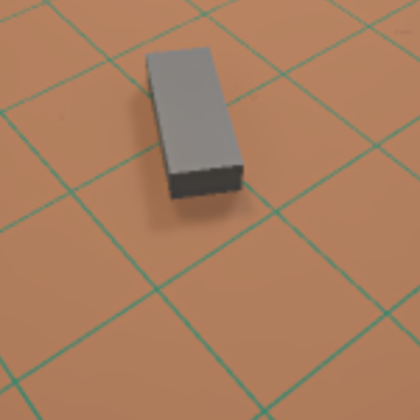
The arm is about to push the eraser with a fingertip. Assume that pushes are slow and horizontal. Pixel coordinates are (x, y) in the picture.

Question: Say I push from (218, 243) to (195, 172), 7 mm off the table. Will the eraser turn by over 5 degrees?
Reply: No
